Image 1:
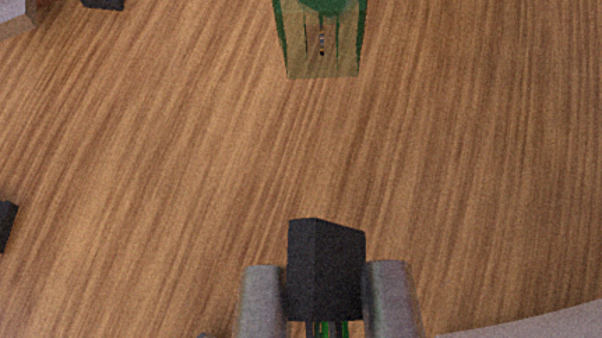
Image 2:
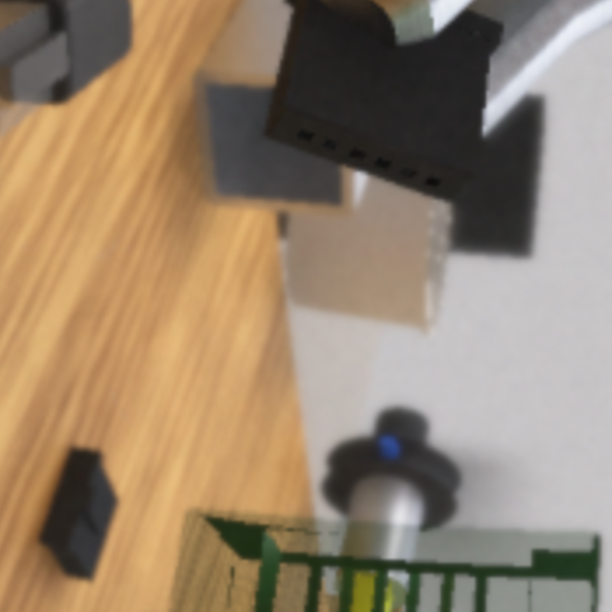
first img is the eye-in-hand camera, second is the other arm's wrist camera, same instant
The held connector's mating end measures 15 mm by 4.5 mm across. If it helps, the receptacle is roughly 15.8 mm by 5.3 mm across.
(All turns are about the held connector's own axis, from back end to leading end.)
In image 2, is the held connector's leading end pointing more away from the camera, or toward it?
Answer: toward
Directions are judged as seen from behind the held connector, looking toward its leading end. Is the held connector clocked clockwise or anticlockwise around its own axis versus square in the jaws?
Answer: anticlockwise
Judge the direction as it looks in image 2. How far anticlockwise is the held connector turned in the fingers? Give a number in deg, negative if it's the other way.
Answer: -30.9
